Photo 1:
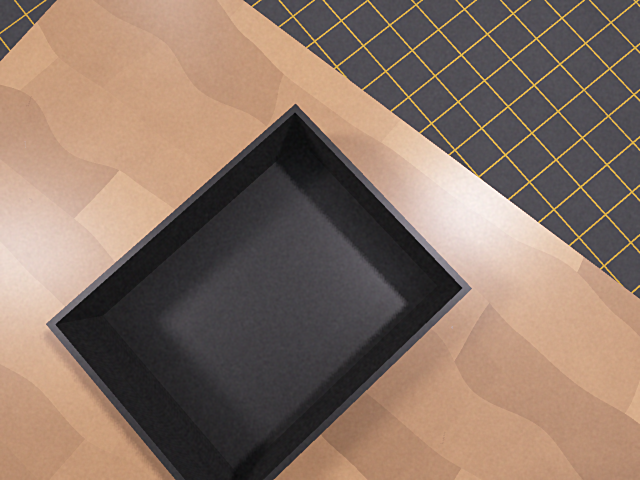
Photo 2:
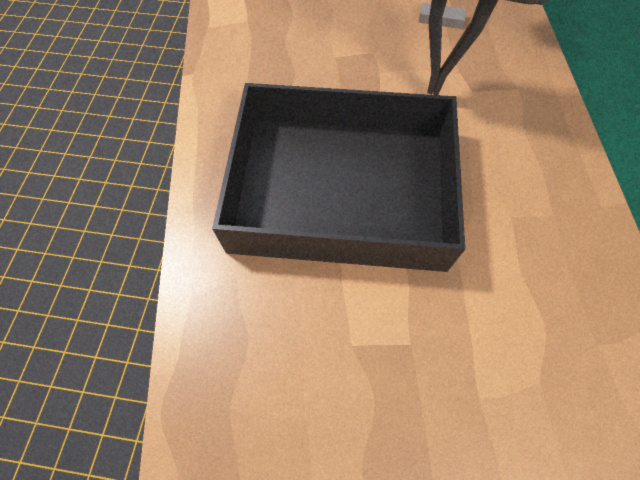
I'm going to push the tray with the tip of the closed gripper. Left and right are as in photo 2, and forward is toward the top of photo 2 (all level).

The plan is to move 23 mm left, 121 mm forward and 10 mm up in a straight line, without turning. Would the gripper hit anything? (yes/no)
no
